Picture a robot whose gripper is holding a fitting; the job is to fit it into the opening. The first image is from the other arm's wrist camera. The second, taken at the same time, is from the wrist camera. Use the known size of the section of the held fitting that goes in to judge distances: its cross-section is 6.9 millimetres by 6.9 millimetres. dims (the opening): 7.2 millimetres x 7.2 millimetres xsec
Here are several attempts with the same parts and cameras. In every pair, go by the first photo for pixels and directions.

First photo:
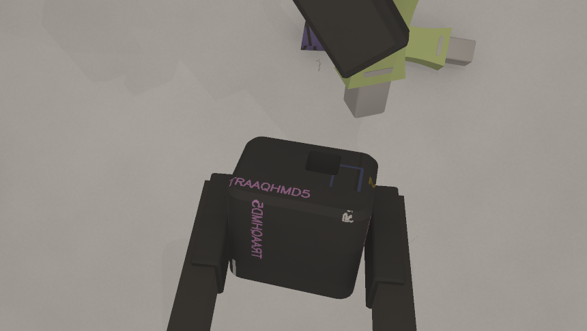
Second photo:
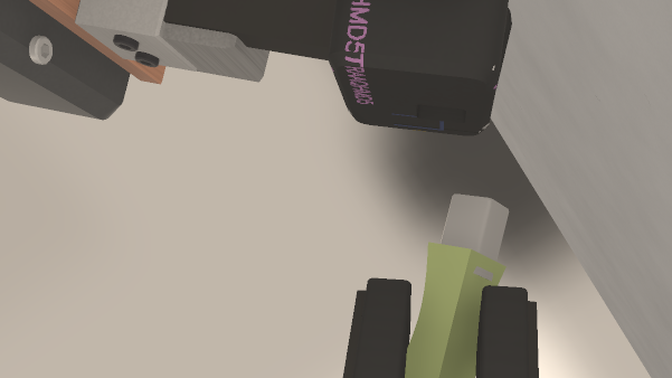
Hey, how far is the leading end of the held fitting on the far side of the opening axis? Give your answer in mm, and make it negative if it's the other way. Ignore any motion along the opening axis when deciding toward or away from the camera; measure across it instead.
7.3

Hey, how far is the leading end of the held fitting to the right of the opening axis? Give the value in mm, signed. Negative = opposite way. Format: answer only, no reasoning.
6.6

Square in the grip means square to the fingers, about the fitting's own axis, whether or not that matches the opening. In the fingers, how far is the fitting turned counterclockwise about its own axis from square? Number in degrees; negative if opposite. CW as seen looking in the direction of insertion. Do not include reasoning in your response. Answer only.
30

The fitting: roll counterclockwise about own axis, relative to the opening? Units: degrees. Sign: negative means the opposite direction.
30

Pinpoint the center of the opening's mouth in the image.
(323, 162)

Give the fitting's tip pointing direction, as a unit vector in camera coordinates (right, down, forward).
[0.02, 0.65, 0.76]

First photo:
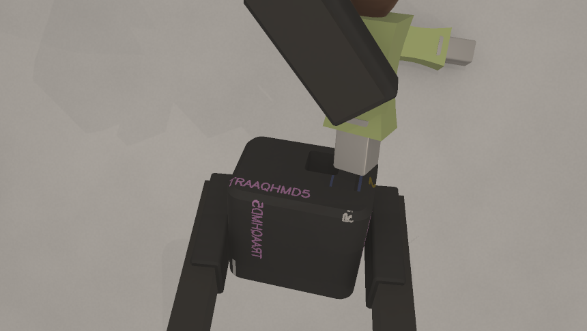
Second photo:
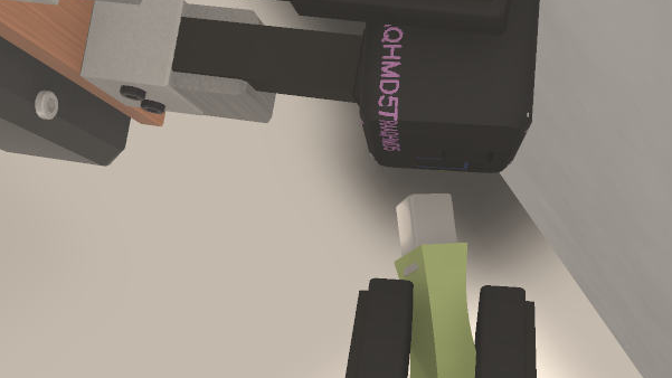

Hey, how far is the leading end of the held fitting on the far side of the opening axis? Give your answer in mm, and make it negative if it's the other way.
-6.3

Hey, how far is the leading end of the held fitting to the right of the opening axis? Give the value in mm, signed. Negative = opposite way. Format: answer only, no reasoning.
6.7

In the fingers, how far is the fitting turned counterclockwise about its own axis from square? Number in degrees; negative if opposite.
-22

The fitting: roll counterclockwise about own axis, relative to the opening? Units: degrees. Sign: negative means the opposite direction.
-21

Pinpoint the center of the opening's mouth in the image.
(323, 162)

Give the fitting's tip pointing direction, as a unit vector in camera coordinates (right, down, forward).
[0.01, 0.85, 0.52]

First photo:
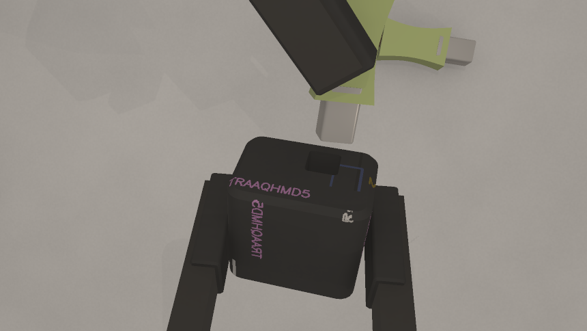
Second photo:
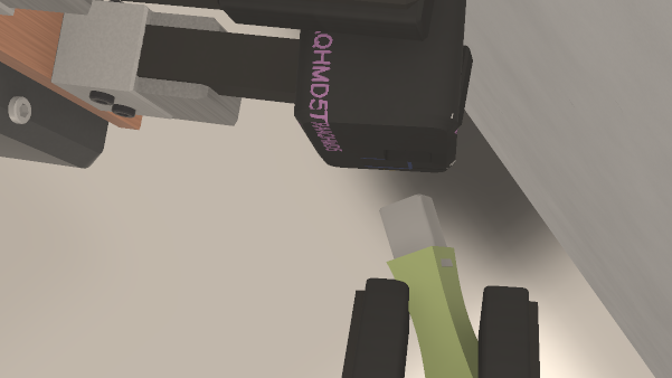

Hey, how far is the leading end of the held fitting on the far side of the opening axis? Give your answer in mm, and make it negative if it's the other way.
0.0

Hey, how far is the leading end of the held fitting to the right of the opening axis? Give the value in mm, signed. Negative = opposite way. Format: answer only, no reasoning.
1.5

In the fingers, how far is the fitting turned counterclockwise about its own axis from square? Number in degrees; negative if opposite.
17

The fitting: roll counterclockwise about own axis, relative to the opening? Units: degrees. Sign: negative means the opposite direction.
17

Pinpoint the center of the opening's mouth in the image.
(323, 162)

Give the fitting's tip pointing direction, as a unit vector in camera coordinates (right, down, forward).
[-0.11, 0.92, 0.38]
